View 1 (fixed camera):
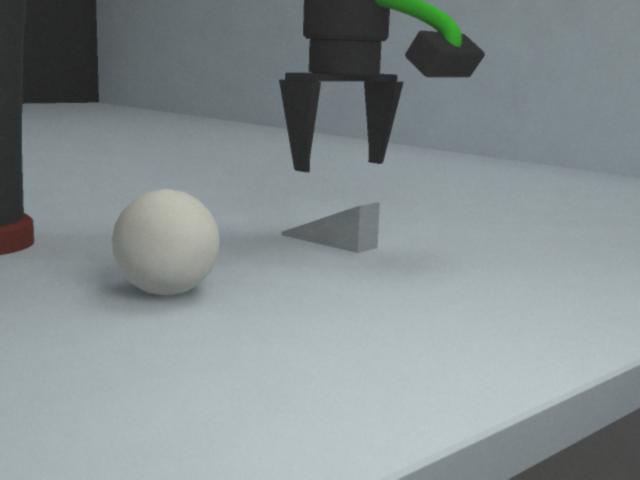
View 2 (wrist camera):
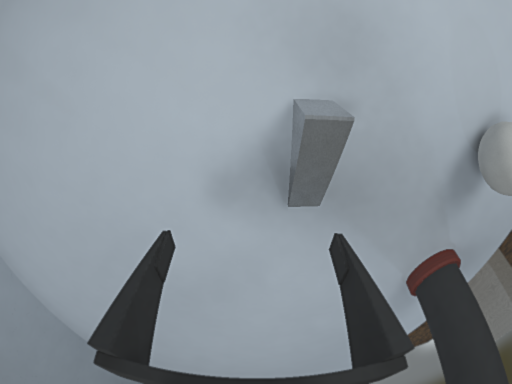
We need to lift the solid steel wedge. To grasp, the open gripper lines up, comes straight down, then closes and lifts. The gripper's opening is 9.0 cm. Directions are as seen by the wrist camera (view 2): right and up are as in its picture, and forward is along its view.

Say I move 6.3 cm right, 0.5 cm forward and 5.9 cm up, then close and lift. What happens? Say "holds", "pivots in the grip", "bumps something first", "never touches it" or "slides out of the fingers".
holds
